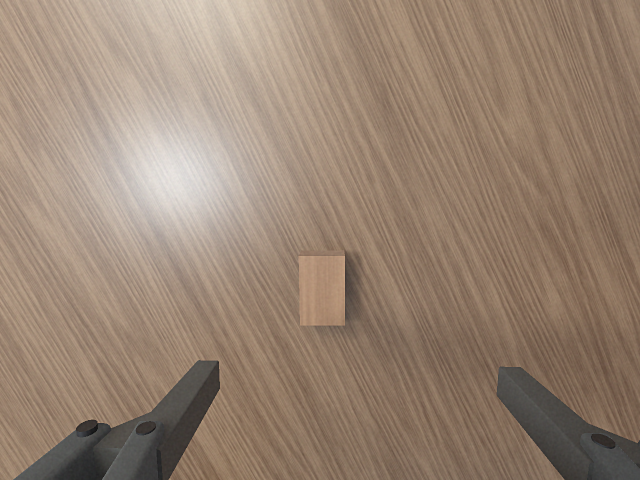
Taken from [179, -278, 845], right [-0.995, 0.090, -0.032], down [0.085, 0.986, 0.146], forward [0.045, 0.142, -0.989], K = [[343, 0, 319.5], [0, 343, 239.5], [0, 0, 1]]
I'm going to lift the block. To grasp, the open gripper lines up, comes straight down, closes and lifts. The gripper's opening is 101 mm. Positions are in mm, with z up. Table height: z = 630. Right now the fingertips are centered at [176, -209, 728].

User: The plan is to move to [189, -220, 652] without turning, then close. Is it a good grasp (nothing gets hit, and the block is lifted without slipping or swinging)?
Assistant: No

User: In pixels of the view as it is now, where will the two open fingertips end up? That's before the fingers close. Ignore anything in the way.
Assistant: [236, 289] and [410, 291]

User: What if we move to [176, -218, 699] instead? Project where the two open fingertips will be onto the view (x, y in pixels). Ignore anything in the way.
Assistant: [237, 322] and [465, 326]

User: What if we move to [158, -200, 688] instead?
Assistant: [284, 345] and [495, 349]

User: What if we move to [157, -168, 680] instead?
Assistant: [294, 396] and [490, 401]

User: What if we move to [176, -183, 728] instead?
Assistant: [228, 438] and [498, 446]

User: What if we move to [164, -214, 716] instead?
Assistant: [256, 345] and [513, 350]

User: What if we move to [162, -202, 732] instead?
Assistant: [255, 396] and [542, 403]

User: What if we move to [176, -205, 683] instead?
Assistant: [249, 336] and [454, 339]

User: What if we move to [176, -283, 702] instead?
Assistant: [215, 176] and [464, 177]
